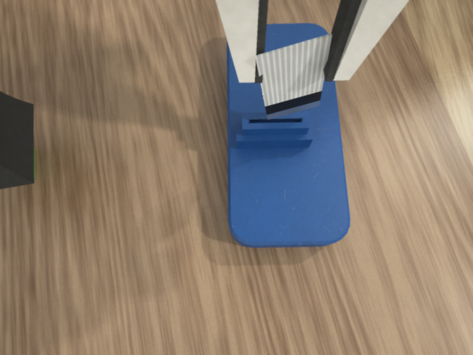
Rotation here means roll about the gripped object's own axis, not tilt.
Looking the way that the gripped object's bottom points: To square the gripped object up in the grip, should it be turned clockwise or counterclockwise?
clockwise
